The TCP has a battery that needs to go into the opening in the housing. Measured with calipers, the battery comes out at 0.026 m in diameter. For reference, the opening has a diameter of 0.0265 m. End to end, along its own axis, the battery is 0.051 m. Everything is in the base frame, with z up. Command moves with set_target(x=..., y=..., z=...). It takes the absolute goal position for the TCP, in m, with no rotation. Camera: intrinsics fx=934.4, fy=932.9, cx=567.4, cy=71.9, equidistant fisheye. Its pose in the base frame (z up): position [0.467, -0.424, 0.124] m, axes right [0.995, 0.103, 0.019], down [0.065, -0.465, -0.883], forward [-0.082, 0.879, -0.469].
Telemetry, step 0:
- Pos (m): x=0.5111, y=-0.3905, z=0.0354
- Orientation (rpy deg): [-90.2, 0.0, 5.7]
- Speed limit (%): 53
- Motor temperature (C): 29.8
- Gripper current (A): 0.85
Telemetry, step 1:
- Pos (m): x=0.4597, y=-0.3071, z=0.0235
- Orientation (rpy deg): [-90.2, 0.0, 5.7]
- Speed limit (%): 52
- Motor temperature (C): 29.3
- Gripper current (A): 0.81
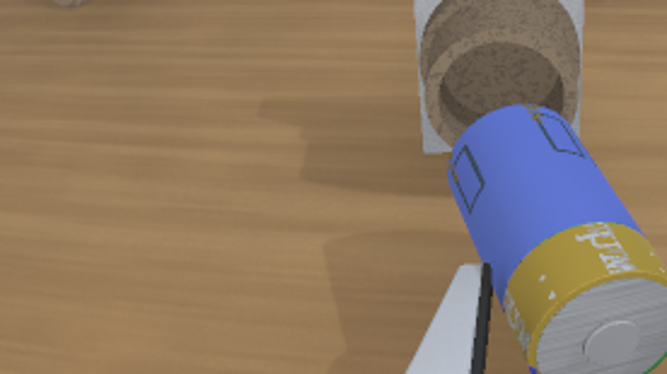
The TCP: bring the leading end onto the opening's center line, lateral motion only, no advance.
set_target(x=0.4580, y=-0.3074, z=0.0258)
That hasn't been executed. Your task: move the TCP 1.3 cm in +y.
set_target(x=0.4597, y=-0.2941, z=0.0235)
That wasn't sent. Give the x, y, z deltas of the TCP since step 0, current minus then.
x=-0.0514, y=0.0834, z=-0.0119
